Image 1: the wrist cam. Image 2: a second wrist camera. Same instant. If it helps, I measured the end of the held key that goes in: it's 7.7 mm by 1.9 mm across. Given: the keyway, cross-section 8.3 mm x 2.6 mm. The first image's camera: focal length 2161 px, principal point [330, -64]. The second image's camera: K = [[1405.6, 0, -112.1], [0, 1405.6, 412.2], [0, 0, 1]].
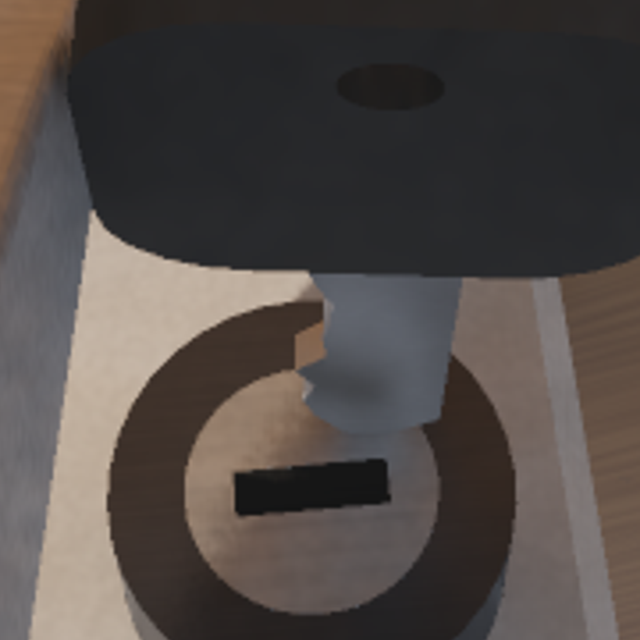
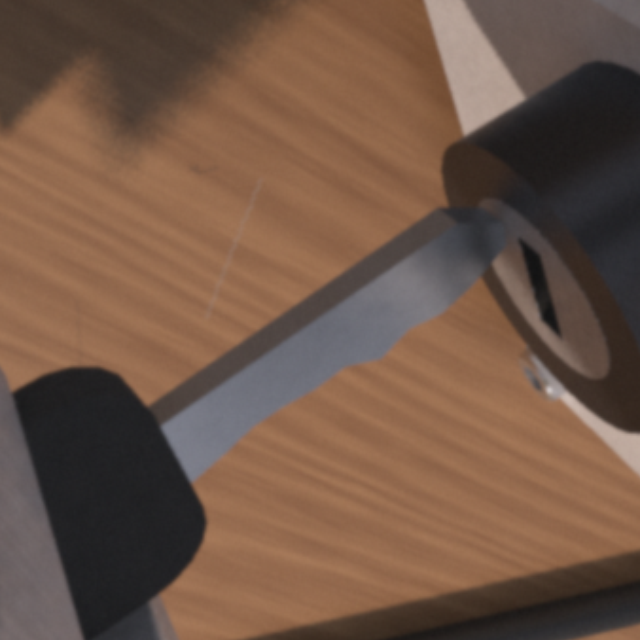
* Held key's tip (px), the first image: [366, 416]
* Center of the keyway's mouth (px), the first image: [311, 487]
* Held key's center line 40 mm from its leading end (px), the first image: [387, 105]
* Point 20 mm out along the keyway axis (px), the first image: [305, 329]
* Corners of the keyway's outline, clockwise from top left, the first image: [232, 471], [386, 458], [391, 503], [235, 517]
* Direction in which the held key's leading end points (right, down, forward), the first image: [-0.01, 0.49, 0.87]
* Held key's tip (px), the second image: [494, 226]
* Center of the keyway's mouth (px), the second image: [541, 288]
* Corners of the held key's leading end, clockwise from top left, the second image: [482, 207], [502, 222], [506, 245], [487, 229]
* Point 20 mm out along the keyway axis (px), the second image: [267, 446]
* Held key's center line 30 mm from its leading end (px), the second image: [112, 487]
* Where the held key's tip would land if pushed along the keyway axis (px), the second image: [498, 224]
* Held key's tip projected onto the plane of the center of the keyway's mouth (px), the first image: [366, 418]
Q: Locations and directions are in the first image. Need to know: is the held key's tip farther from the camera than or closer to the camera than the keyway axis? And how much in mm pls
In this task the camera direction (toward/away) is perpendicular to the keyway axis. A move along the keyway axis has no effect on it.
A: Farther, 3.9 mm
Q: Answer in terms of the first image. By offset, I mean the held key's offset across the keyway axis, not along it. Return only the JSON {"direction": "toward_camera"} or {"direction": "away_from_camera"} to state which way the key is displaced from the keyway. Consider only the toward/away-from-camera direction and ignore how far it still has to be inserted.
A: {"direction": "away_from_camera"}
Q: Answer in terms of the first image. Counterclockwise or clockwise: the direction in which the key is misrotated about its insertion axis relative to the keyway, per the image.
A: clockwise
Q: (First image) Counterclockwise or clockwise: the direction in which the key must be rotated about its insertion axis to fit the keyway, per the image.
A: counterclockwise
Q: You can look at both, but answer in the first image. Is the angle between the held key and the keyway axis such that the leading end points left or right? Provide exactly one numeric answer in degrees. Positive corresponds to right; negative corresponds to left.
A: -1
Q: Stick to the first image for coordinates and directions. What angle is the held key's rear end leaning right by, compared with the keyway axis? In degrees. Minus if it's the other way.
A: 1
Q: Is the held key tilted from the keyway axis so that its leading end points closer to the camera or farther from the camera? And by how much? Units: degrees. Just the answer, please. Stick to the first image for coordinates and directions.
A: Farther, 6°
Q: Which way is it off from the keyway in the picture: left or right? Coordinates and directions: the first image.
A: Right
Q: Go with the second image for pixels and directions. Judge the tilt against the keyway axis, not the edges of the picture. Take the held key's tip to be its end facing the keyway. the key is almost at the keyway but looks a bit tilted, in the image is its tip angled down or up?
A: its tip is angled up.
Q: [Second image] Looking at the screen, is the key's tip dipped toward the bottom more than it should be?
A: No
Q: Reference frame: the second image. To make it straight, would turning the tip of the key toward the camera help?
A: Yes
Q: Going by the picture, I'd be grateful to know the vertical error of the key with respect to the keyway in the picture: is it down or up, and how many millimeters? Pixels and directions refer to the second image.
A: Up, 4.9 mm
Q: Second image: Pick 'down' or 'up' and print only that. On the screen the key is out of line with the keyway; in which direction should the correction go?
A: down
